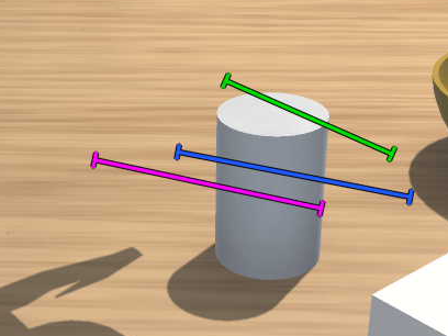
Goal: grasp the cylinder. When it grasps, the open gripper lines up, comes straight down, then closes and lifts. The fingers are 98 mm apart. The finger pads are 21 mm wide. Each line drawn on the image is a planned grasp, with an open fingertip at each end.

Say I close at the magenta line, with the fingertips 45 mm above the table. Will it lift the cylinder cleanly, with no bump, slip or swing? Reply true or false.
false
